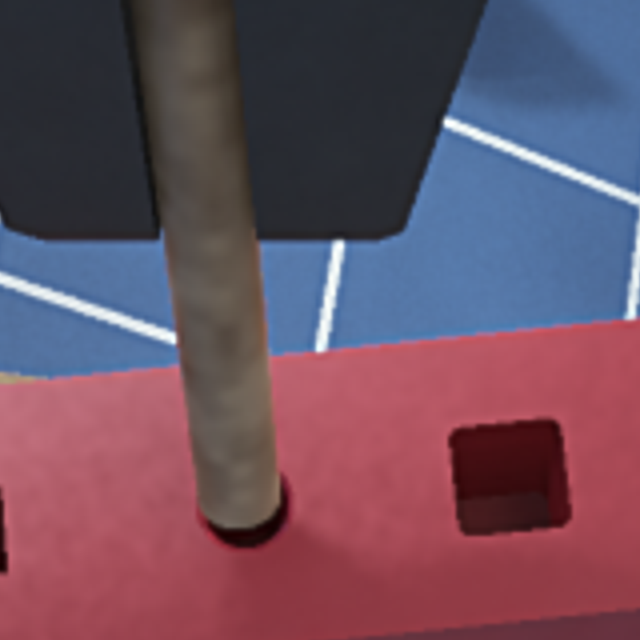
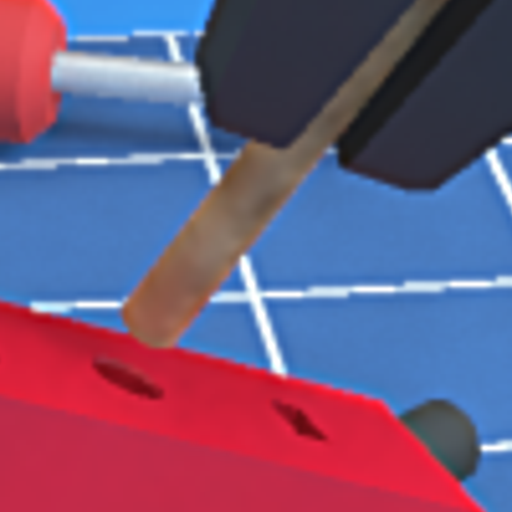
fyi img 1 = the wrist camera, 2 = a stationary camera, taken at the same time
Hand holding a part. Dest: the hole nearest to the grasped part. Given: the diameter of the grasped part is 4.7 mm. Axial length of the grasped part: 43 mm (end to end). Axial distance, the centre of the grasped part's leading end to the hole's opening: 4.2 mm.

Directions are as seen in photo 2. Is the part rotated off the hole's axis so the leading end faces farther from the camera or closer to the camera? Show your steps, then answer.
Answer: If it were straight, the part would be seen about 73° from end-on
It's seen about 54° from end-on
Its tail end leans 73 - 54 = 19° closer to the camera, so its leading end points farther from the camera
So: Farther

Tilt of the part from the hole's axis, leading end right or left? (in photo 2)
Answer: Left

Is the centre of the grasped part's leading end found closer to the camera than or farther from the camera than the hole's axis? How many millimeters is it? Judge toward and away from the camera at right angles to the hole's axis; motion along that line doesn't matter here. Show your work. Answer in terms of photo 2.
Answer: Photo 2: leading end at (149, 323), hole at (127, 377)
Photo 1: leading end at (238, 495), hole at (245, 504)
Let g be the gap along the axis, d the offset away from photo 2's camera, and s the offset to the right in photo 2
s ≈ -0.3 mm
In photo 2 it looks 4.1 mm out along the axis: 0.95 g + 0.31 d = 4.1
In photo 1 it looks 0.6 mm out along the axis: 0.29 g - 0.65 d + 0.7 s = 0.6
Solving: g = 4.1 mm, d = 0.6 mm
So: 0.6 mm farther
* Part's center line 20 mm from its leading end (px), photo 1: (211, 240)
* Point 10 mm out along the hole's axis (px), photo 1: (228, 453)
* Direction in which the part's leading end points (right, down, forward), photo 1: [0.00, 0.51, 0.86]
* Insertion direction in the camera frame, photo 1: [0.02, 0.15, 0.99]
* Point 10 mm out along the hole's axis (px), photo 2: (187, 257)
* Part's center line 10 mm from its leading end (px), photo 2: (219, 233)
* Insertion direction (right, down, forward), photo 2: [-0.43, 0.87, 0.23]
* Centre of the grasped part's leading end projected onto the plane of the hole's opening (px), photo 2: (124, 373)
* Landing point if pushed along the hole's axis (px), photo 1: (245, 515)

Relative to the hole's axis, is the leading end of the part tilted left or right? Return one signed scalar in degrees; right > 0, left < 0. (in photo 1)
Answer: -7
